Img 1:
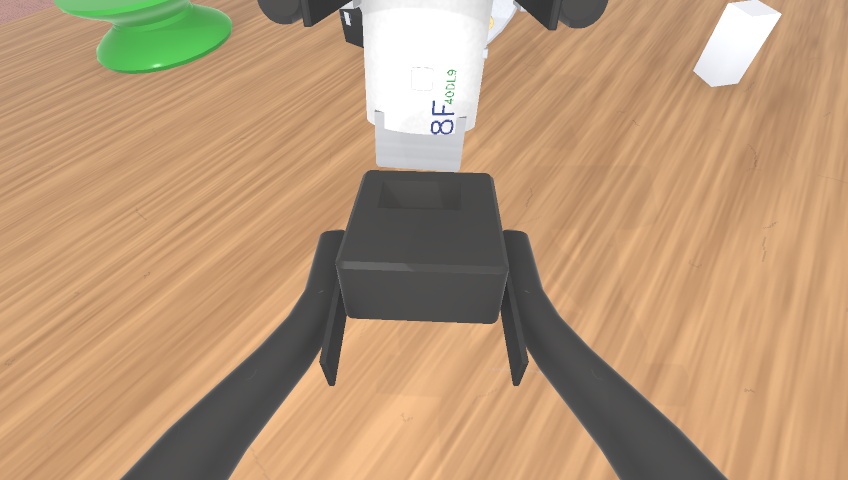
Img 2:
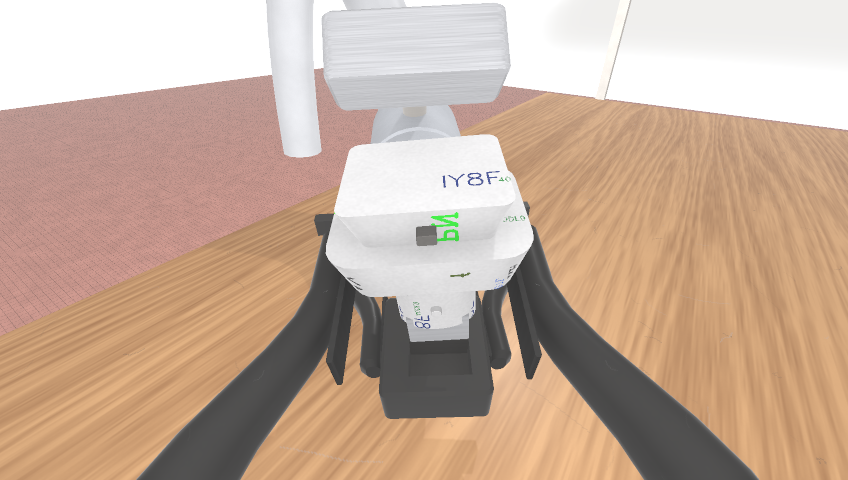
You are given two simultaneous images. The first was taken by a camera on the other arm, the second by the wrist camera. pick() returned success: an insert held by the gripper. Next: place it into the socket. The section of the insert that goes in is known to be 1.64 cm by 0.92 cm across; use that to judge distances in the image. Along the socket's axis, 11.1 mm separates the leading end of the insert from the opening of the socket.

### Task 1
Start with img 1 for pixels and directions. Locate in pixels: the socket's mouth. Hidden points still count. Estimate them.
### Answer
(420, 194)
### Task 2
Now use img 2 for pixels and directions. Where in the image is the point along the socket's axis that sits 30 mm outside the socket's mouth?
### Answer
(438, 295)
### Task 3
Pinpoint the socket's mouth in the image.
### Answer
(439, 357)
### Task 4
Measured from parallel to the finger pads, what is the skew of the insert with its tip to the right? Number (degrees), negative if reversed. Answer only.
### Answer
3
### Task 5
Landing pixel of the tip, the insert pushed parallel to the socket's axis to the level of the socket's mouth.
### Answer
(439, 347)
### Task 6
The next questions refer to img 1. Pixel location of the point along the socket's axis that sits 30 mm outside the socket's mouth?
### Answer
(420, 54)
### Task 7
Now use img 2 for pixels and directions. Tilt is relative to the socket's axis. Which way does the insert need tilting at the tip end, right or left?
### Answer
Left
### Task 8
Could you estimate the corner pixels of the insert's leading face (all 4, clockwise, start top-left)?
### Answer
(412, 316), (464, 312), (467, 338), (412, 341)
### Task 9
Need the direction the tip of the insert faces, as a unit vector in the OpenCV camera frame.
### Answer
[0.09, 0.72, 0.69]
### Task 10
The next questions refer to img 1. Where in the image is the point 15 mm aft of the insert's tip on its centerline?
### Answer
(422, 83)
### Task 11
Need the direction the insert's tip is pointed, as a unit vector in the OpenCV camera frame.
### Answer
[-0.05, 0.75, 0.65]
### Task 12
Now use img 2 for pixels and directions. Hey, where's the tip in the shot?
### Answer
(439, 327)
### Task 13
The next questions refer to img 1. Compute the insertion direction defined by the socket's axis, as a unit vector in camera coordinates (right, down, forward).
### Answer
[0.00, 0.76, 0.65]
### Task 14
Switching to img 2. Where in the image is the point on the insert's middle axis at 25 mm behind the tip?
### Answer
(433, 269)
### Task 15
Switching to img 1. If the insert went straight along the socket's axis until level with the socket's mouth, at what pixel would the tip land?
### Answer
(419, 202)
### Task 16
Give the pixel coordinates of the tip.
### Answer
(419, 158)
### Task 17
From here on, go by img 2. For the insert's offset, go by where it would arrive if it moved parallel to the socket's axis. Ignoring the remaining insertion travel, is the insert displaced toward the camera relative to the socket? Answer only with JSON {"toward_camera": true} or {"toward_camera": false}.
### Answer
{"toward_camera": false}
